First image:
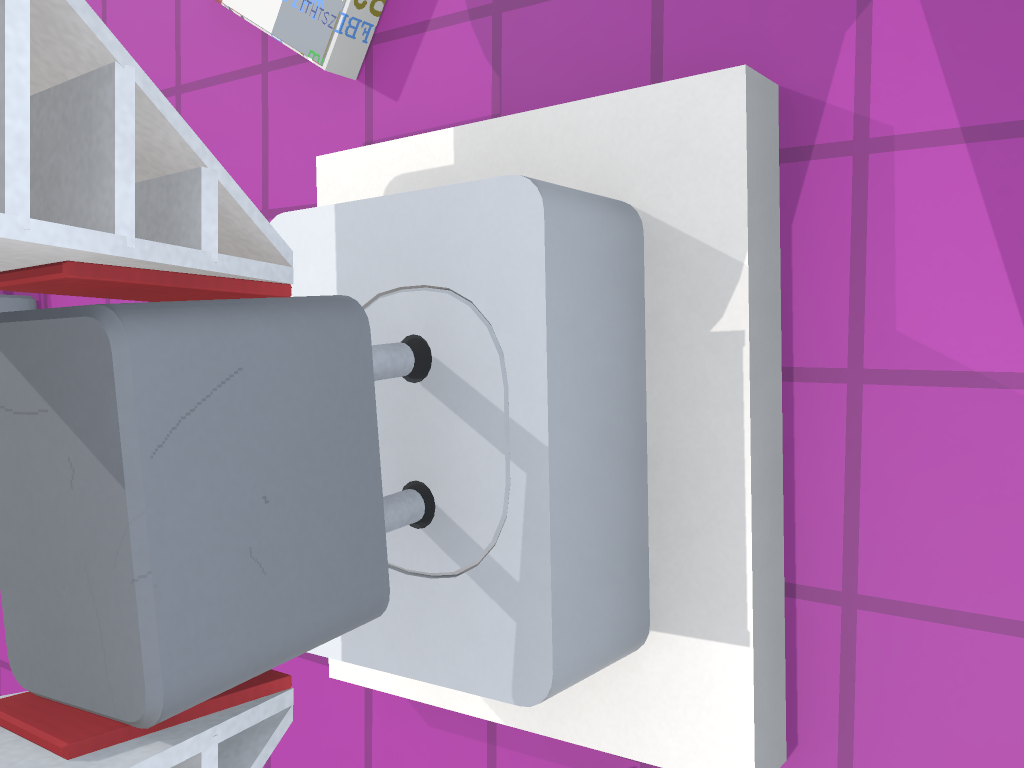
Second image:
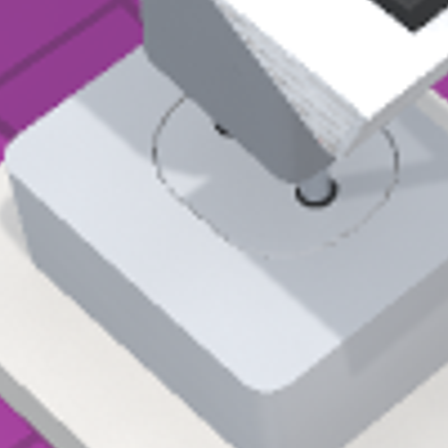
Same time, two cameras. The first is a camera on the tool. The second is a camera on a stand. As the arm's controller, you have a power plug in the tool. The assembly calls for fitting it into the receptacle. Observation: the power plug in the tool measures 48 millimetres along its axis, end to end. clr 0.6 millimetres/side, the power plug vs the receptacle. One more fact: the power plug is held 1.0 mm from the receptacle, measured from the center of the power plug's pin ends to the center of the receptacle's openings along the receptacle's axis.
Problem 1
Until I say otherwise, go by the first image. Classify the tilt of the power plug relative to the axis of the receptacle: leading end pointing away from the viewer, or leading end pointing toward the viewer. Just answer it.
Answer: Away
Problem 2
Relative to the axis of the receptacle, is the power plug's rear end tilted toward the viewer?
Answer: Yes
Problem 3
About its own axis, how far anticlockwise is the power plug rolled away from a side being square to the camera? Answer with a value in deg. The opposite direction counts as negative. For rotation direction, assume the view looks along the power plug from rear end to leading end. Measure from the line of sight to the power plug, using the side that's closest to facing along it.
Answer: -12
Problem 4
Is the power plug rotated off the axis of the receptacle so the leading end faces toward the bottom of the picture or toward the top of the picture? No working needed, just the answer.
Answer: Up
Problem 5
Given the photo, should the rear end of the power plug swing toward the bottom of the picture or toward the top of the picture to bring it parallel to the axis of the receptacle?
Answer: Up
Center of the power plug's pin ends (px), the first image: (408, 432)
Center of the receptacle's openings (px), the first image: (415, 431)
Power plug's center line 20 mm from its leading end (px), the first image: (295, 459)
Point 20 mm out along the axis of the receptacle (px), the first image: (295, 445)
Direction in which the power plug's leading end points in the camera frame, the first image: [0.54, -0.11, 0.84]
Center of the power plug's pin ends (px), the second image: (273, 152)
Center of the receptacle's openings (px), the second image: (275, 156)
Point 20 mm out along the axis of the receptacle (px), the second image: (259, 73)
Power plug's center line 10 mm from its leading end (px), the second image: (272, 112)
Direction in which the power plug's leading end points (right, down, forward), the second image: [-0.08, 0.67, 0.73]
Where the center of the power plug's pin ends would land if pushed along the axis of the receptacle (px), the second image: (274, 156)
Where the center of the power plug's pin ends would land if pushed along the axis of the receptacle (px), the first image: (414, 431)
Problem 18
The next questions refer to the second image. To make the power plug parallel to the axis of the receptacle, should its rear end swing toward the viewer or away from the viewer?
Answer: Away
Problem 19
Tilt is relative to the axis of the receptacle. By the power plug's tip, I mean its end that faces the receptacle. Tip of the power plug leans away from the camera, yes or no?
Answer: Yes
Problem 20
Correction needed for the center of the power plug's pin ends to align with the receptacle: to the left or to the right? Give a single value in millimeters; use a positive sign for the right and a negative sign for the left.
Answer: 0
